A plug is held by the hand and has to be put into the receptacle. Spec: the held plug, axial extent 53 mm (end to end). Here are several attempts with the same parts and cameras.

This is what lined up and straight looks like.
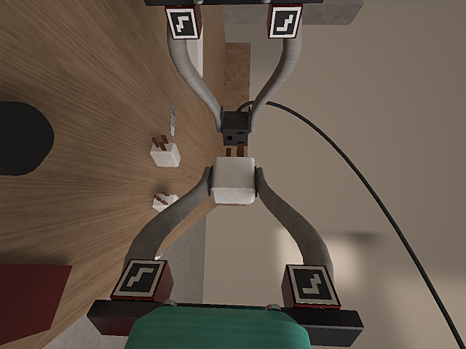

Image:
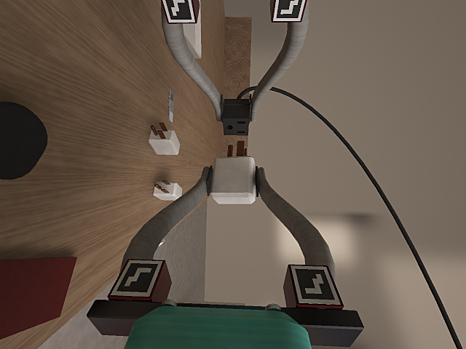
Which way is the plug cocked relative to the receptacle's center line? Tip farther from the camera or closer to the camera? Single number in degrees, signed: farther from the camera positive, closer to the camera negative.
-6
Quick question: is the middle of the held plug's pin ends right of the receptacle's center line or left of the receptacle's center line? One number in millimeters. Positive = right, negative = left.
1.5
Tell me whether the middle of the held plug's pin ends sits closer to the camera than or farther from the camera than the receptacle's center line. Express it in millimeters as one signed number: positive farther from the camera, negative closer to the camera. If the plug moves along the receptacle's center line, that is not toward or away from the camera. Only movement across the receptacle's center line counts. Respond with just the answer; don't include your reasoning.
2.8
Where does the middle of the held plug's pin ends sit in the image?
[236, 145]
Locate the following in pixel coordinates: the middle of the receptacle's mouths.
[235, 127]
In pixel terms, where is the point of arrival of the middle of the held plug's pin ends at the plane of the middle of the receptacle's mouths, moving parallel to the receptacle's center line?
[237, 129]
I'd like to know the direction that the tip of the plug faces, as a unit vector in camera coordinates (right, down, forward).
[0.08, -0.90, 0.43]

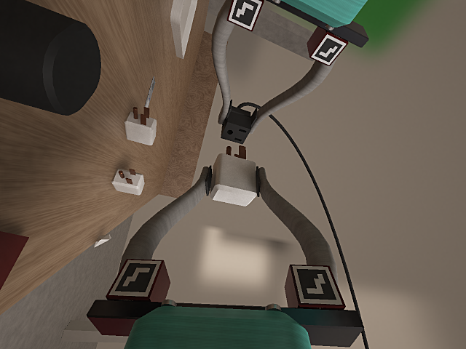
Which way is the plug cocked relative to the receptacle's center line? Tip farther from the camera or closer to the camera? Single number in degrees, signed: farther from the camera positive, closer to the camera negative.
0
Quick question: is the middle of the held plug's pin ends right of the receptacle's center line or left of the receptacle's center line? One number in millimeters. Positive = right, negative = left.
0.0
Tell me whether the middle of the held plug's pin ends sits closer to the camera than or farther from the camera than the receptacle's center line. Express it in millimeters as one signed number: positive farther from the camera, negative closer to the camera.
-0.1
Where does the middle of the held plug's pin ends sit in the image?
[234, 149]
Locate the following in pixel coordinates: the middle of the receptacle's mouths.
[235, 133]
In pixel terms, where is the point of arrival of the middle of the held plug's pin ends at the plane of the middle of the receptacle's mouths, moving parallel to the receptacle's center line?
[235, 133]
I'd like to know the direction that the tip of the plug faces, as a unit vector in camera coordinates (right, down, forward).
[0.04, -0.80, 0.59]
